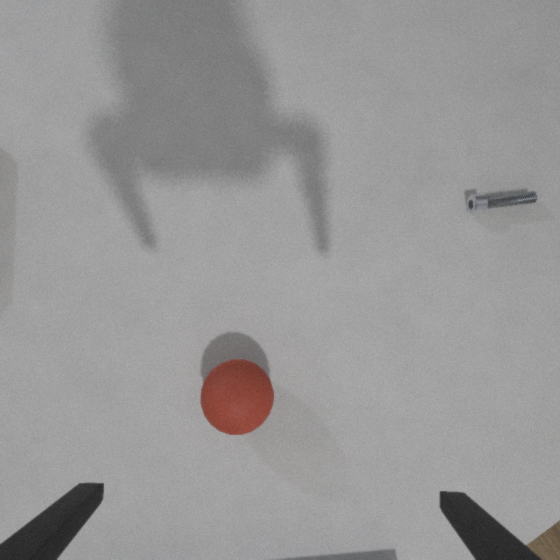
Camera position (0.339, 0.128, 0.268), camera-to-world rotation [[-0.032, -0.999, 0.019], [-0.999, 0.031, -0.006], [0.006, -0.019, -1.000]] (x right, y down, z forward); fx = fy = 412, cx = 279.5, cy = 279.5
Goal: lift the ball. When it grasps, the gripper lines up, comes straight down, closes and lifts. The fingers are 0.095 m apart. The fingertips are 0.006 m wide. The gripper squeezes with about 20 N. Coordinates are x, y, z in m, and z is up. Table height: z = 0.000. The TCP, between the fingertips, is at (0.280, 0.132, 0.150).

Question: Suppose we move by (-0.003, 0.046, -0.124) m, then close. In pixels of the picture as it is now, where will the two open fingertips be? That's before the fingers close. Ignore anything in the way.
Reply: (113, 394) and (276, 398)

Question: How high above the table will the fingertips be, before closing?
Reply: 0.027 m

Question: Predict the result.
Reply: It's held firmly, and lifts cleanly.
